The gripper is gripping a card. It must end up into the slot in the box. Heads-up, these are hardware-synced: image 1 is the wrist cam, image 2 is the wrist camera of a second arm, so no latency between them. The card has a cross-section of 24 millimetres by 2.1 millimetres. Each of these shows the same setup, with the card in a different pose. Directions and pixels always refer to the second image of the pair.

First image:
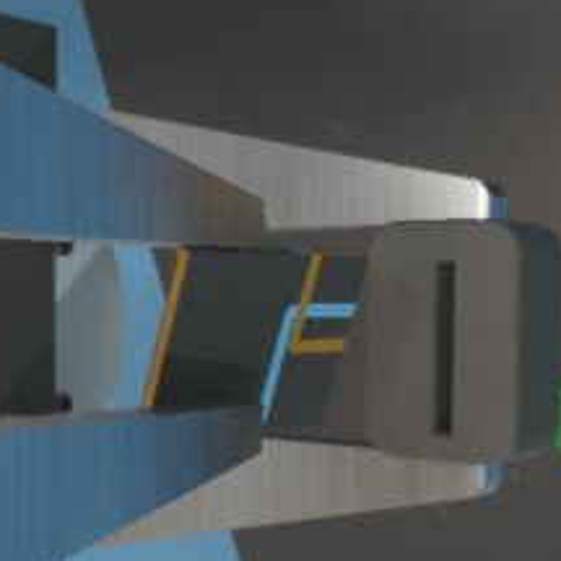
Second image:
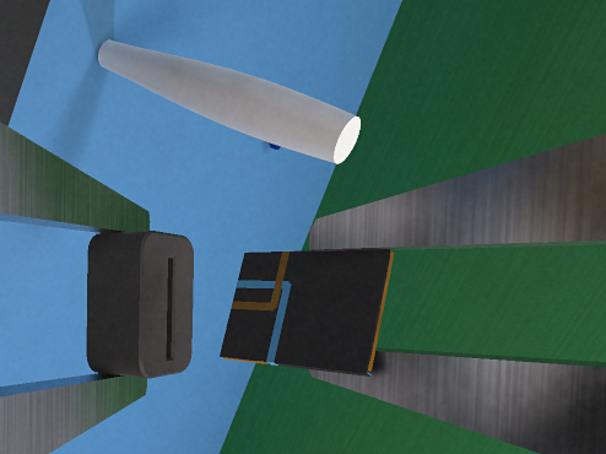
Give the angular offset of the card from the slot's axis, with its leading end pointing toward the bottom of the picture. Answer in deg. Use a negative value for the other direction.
-1

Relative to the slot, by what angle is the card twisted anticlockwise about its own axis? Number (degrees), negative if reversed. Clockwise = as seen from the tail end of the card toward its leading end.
-20

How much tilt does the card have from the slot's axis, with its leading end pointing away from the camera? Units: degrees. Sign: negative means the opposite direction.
+9

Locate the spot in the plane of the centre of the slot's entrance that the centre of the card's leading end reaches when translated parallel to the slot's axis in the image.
[159, 303]

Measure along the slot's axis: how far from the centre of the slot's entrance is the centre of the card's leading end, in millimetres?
19 mm

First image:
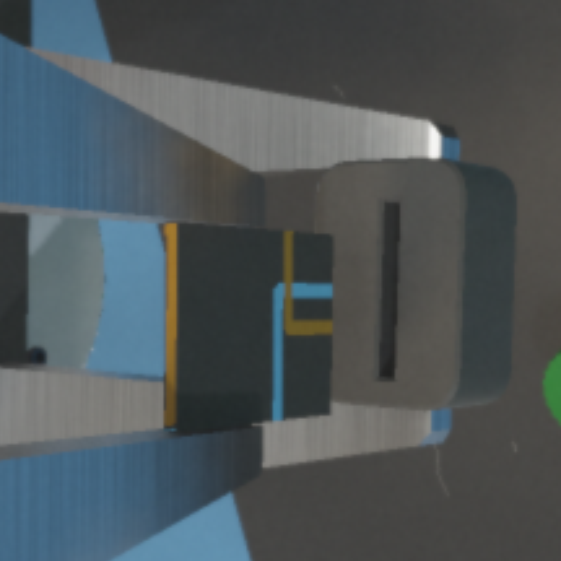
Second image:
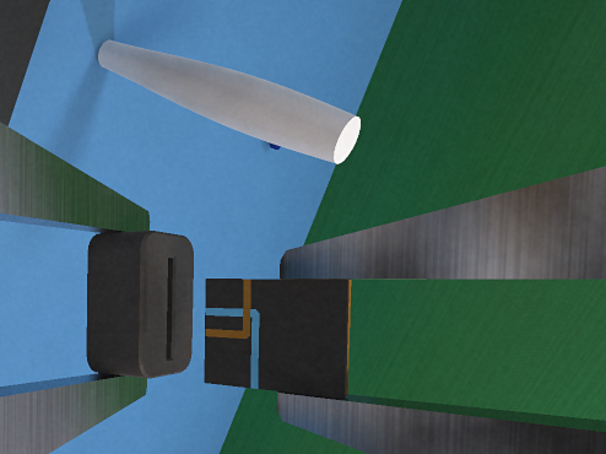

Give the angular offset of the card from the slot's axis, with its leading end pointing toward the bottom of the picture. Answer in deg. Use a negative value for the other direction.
0

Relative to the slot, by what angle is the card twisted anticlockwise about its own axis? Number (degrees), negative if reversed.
+1

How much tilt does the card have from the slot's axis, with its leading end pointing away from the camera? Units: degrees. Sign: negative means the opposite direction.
0

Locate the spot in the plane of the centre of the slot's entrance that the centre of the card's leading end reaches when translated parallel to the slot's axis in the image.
[165, 328]

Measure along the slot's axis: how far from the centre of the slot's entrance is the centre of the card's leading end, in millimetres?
11 mm
